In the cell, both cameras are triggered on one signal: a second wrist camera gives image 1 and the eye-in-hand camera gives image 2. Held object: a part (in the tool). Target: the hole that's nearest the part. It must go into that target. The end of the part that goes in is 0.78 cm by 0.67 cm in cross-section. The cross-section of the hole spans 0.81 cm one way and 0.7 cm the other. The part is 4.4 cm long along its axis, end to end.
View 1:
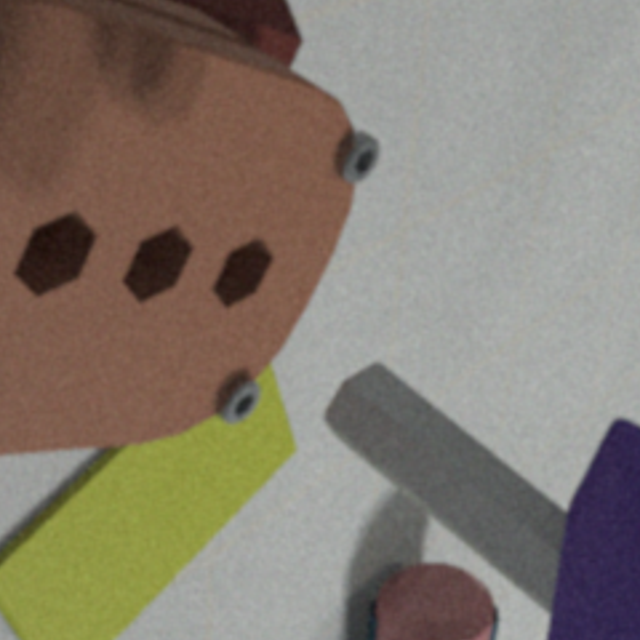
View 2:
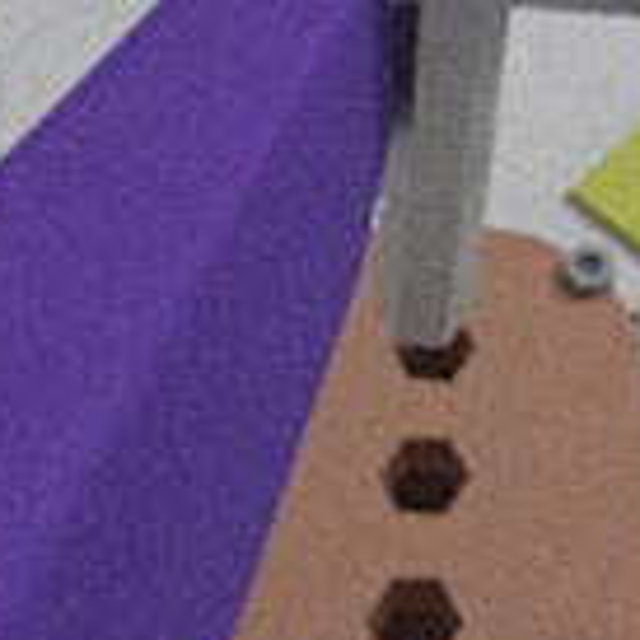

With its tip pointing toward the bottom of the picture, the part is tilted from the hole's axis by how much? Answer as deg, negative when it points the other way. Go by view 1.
-4
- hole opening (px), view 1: (158, 264)
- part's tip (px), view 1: (353, 395)
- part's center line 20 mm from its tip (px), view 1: (528, 539)
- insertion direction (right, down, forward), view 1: [-0.80, -0.53, 0.28]
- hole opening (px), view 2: (424, 474)
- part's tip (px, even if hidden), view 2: (422, 309)
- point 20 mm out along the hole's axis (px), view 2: (421, 339)
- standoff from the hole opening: 22 mm
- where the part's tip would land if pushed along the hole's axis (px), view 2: (425, 461)
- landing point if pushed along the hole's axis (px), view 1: (167, 265)

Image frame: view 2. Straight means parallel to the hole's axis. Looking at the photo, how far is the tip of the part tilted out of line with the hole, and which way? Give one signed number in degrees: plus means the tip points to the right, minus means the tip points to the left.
-4°

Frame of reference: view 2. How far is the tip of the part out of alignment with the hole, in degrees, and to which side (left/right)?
4 degrees, left
